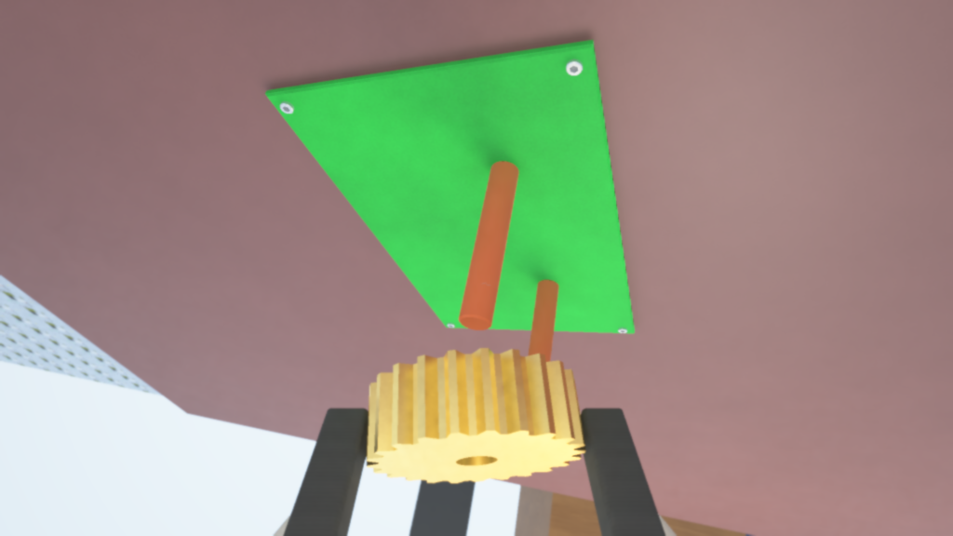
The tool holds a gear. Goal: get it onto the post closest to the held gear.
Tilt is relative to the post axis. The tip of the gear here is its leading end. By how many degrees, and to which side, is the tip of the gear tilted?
13° to the left

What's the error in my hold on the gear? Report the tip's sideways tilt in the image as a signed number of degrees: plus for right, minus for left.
-13°

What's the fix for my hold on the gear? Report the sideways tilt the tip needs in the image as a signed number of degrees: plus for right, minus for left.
13°

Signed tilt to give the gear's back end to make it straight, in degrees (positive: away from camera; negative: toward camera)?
+3°

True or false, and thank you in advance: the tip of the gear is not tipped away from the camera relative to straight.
False

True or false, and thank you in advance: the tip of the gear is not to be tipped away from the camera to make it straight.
True

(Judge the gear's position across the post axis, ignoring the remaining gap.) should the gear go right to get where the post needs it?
no
